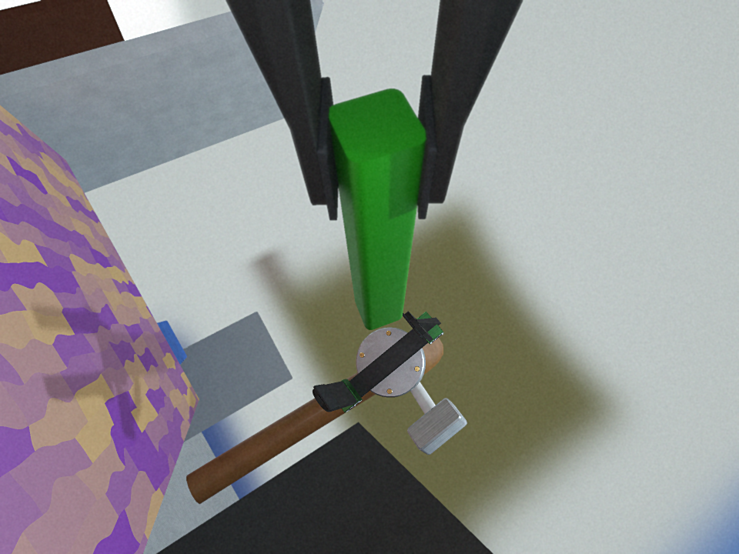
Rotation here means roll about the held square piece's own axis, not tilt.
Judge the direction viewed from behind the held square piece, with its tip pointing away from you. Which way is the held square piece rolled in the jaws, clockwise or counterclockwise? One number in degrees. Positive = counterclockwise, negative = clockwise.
21

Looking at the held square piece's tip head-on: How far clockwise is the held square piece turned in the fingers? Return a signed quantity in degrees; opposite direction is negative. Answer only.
21

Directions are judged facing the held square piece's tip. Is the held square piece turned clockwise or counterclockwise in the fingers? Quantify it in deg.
21 degrees clockwise
